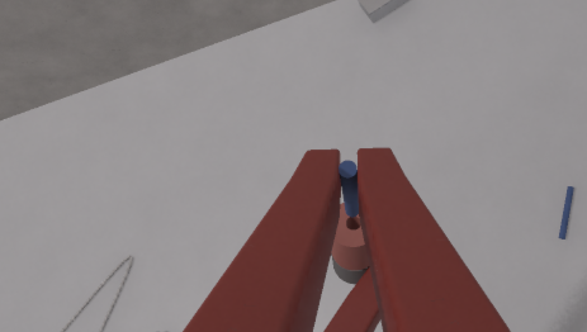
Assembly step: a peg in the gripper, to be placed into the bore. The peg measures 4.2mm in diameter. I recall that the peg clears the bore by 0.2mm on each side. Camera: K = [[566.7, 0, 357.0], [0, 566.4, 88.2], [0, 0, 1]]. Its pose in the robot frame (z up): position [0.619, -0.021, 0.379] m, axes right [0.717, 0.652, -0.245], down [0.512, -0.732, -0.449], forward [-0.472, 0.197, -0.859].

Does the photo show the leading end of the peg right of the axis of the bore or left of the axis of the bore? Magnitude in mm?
0.0 mm
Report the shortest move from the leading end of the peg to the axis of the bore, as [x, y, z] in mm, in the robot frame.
[0.1, -0.1, 0.0]
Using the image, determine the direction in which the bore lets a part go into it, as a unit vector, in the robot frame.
[0.00, -0.32, -0.95]
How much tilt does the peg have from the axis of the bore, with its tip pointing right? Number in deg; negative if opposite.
1
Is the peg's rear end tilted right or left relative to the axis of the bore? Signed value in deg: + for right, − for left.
-1
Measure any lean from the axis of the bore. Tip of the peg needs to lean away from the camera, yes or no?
No
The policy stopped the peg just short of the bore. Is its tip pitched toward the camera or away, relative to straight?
Its tip is pitched away from the camera.
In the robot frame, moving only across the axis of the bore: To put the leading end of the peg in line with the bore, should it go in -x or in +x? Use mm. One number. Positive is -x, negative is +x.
-0.1
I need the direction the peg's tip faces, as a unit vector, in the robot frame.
[-0.17, -0.14, -0.97]
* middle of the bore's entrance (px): [353, 223]
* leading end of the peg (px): [352, 209]
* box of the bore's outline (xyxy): [345, 216, 361, 230]
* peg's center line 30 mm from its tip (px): [348, 176]
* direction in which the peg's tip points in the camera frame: [0.02, 0.45, 0.89]
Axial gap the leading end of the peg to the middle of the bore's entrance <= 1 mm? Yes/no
no
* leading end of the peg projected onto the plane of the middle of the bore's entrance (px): [353, 222]
